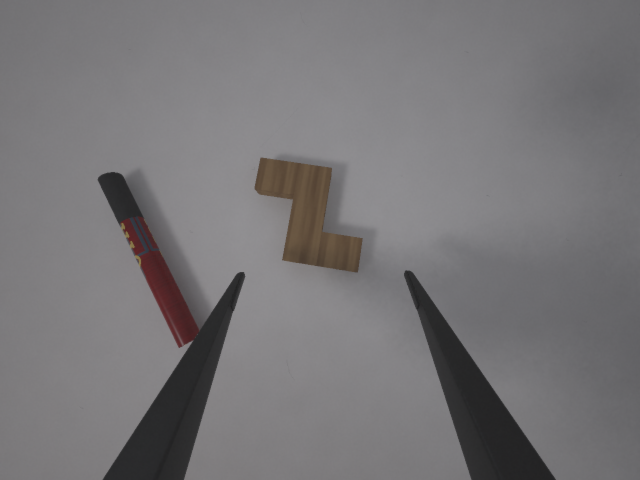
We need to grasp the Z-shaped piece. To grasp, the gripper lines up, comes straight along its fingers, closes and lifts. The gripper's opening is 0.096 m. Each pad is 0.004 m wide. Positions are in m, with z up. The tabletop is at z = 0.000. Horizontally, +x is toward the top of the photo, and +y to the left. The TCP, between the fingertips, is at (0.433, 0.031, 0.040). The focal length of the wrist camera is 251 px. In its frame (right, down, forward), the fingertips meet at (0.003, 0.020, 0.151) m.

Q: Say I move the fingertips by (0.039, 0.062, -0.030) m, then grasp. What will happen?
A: A finger hits the Z-shaped piece on the way in.

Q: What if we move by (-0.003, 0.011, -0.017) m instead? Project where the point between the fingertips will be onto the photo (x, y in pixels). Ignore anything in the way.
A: (307, 277)

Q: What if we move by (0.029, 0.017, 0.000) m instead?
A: (295, 226)

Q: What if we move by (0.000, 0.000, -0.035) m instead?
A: (324, 272)

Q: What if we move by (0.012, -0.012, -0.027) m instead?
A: (341, 255)

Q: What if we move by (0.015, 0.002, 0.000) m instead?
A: (321, 247)

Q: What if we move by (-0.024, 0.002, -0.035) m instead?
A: (321, 306)

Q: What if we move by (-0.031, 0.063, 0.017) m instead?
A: (203, 334)
